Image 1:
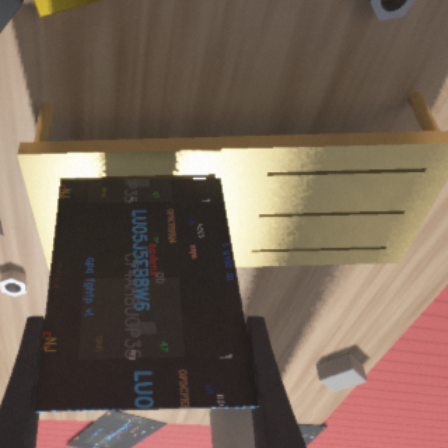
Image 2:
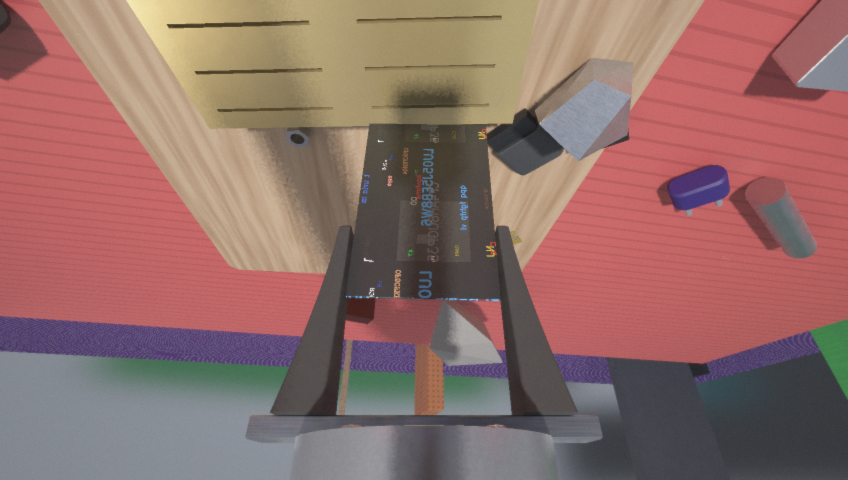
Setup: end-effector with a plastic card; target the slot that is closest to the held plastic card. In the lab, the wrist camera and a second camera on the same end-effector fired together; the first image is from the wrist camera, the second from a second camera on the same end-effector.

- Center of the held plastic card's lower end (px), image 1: (140, 179)
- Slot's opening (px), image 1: (137, 177)
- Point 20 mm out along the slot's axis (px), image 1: (137, 218)
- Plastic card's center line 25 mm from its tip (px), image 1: (142, 232)
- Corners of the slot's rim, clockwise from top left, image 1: (61, 177), (213, 173), (213, 177), (61, 181)
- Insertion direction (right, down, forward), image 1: [-0.01, -0.83, 0.55]
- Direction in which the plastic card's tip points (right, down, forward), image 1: [-0.02, -0.82, 0.58]
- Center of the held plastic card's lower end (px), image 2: (427, 124)
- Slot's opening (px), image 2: (430, 106)
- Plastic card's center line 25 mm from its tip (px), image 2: (426, 165)
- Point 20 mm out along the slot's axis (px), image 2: (430, 136)
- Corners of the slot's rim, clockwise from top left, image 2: (372, 106), (488, 103), (487, 106), (373, 108)
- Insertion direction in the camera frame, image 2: [0.01, -0.84, 0.53]
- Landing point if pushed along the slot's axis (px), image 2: (427, 114)
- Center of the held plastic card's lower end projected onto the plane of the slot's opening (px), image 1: (140, 166)

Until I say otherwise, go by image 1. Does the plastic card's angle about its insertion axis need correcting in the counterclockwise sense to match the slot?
Yes.

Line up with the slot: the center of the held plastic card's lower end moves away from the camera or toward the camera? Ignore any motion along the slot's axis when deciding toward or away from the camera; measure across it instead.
Away

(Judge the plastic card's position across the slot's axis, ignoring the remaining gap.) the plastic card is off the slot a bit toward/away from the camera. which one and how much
toward, 5 mm

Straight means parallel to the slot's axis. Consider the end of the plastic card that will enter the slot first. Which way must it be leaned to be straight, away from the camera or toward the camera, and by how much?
Toward the camera, 1.9°

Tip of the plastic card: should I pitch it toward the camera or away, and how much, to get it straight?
Toward, 1.9°

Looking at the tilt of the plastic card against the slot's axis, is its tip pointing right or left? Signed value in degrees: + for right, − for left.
-1.0

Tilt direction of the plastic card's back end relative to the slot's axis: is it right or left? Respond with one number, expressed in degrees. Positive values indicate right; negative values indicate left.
+1.0
